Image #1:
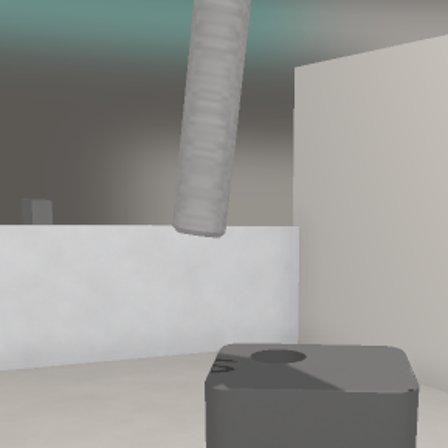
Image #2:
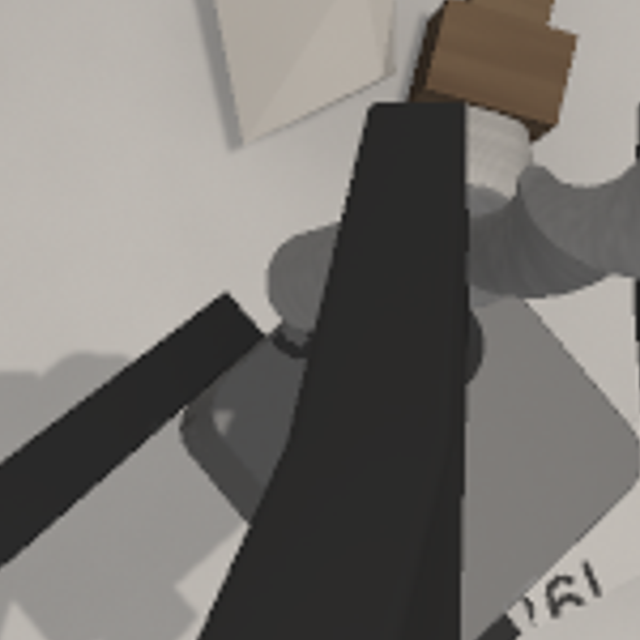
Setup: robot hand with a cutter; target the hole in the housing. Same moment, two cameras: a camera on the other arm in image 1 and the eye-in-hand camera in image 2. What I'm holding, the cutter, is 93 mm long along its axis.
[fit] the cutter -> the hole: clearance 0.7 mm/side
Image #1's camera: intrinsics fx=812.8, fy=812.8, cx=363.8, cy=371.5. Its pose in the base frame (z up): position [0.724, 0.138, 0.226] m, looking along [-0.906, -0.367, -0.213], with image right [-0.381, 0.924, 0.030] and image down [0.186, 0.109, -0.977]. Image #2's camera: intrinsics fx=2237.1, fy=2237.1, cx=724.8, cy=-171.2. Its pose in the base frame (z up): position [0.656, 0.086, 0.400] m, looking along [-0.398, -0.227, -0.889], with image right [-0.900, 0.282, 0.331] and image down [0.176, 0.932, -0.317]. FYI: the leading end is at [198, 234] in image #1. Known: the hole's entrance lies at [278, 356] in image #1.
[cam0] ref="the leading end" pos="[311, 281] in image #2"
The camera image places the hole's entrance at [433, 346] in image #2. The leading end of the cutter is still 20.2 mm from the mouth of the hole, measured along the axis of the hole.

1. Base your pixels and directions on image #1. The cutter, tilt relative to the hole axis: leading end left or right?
left

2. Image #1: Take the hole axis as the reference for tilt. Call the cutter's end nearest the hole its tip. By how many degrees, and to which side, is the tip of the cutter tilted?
6.8° to the left

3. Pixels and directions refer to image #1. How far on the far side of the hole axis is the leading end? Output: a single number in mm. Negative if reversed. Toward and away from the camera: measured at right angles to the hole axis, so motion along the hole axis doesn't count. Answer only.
-6.6

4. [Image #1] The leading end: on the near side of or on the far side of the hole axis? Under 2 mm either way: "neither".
near side

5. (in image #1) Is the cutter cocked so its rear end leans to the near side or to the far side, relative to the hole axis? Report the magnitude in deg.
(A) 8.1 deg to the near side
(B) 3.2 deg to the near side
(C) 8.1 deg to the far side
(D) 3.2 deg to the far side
D

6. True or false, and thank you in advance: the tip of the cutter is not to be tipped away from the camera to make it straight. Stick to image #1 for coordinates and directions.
False
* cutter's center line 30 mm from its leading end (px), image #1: [220, 19]
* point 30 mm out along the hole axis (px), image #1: [279, 167]
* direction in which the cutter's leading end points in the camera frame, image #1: [-0.14, 0.97, 0.20]
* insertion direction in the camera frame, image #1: [-0.03, 0.96, 0.27]
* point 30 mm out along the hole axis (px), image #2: [501, 317]
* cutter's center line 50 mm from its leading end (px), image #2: [518, 235]
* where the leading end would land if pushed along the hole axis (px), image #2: [283, 304]
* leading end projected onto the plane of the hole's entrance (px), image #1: [201, 367]
